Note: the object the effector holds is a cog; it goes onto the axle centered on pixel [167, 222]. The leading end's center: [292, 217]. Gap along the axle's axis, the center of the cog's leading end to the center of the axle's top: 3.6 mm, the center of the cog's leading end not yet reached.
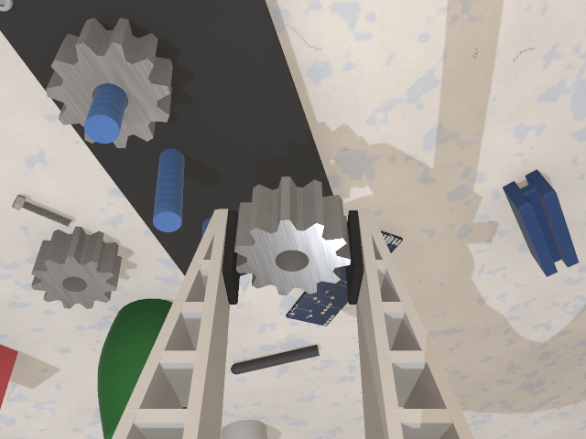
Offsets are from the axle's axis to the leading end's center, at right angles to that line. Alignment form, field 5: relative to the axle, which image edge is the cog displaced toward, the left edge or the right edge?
Right edge

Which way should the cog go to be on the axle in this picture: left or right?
left

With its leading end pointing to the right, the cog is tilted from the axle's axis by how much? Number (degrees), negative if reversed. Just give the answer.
8

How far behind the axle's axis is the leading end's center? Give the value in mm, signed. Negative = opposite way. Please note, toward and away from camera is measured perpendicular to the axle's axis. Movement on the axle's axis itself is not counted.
-2

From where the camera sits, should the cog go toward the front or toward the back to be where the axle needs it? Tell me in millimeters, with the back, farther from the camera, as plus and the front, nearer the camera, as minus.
+2 mm

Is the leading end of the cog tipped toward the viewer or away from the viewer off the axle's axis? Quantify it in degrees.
3° toward

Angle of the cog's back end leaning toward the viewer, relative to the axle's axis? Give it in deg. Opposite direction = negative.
-3

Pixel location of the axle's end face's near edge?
[165, 211]

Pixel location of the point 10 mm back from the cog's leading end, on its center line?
[292, 244]

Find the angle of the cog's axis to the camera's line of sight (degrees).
45

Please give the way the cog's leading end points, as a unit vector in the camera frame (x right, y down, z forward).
[0.00, -0.71, 0.70]

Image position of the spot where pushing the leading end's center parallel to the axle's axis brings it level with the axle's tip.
[290, 209]

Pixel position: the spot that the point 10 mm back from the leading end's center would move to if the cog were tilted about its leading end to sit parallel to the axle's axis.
[297, 242]
